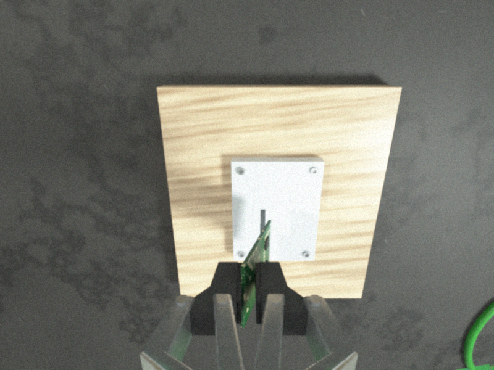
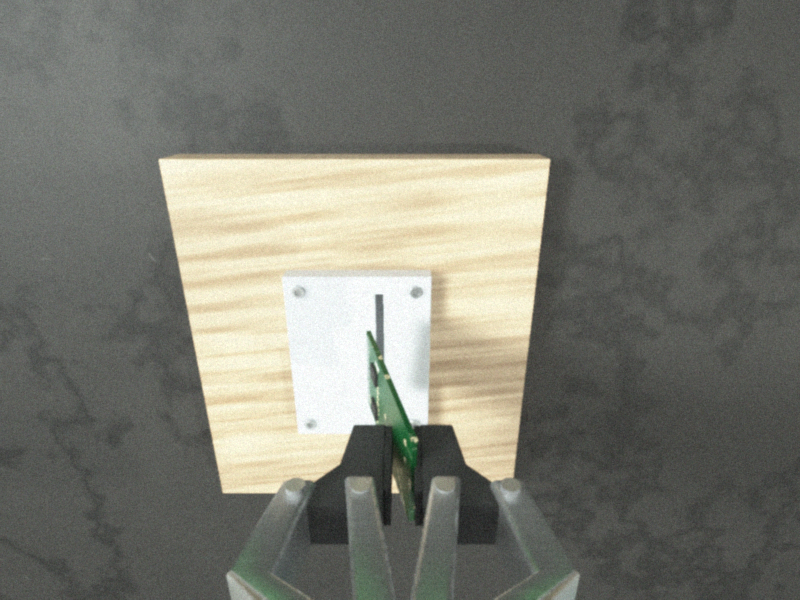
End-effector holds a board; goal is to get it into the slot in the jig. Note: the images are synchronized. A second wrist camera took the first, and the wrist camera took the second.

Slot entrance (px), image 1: (262, 231)
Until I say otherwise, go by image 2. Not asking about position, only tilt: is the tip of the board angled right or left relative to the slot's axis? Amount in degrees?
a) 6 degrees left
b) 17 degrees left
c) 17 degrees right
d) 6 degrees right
b
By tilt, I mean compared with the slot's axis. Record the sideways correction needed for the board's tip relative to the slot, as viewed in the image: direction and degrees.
Right, 17°
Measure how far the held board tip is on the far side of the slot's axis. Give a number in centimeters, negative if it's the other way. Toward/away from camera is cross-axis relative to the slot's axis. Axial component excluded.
0.4
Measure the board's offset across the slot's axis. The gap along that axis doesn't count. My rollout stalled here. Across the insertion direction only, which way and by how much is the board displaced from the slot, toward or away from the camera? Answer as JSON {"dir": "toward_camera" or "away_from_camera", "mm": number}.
{"dir": "away_from_camera", "mm": 4}
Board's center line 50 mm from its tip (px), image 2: (412, 482)
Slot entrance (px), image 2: (379, 333)
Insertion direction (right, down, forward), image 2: [0.00, -0.40, 0.92]
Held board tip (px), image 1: (269, 244)
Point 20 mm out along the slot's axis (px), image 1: (264, 250)
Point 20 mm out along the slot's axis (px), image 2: (377, 360)
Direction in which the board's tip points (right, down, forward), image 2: [-0.28, -0.49, 0.83]
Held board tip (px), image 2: (369, 367)
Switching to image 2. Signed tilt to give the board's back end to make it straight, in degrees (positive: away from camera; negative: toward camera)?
-5°
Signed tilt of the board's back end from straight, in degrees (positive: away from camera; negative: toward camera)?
+5°
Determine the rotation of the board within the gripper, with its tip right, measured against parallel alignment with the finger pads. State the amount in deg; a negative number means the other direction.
-16
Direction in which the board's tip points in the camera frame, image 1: [0.28, -0.27, 0.92]
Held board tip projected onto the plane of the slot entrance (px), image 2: (372, 341)
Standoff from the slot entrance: 1.9 cm
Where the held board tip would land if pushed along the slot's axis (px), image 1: (267, 227)
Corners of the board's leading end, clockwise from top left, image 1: (268, 219), (271, 219), (269, 267), (266, 267)
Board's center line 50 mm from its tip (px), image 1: (242, 297)
